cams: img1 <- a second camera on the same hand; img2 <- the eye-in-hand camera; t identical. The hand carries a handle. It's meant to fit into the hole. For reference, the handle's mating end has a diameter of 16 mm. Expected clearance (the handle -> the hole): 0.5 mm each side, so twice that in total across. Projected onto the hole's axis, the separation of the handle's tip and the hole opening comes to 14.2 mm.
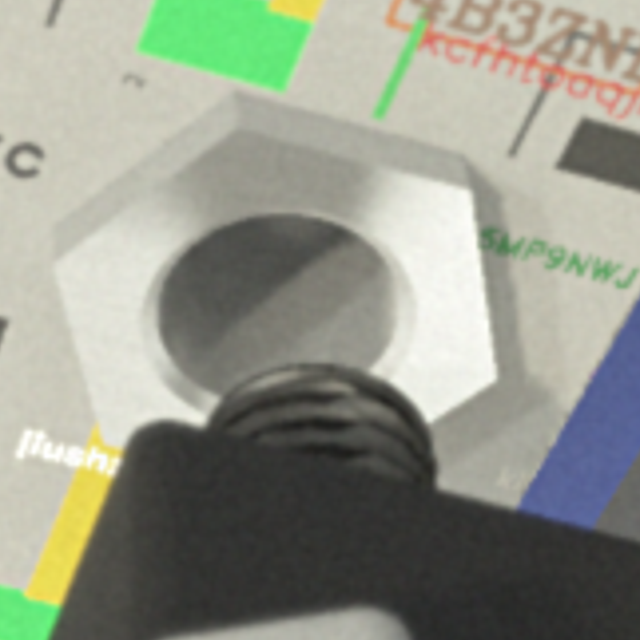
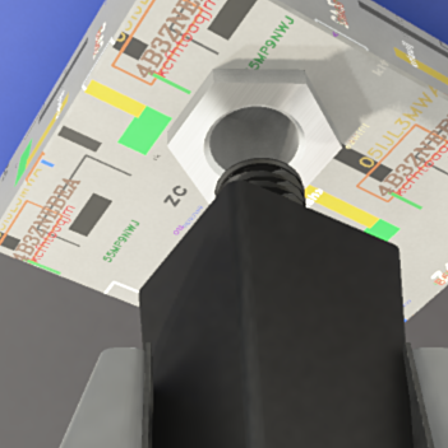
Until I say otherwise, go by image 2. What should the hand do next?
Swing the handle's tail end 3° nearer to the camera, pivoting on its tip. Move the handle 1.7 mm further from the camera. Then slide it straight in.
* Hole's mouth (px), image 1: (278, 323)
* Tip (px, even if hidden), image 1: (315, 450)
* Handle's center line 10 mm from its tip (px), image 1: (315, 554)
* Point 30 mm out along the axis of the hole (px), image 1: (303, 622)
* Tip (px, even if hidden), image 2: (259, 188)
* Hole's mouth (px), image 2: (254, 146)
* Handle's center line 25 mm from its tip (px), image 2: (267, 297)
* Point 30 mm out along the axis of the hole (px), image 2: (264, 258)
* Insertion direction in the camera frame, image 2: [0.00, -0.69, 0.72]
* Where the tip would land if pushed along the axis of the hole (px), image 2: (254, 139)
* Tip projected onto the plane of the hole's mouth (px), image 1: (303, 318)
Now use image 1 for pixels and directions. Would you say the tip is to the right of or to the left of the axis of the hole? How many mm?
1.7 mm right
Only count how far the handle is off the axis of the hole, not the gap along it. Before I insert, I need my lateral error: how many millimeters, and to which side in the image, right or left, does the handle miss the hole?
1.7 mm, right
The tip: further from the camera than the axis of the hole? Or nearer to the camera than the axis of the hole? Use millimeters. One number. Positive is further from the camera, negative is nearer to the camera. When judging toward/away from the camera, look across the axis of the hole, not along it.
-0.2
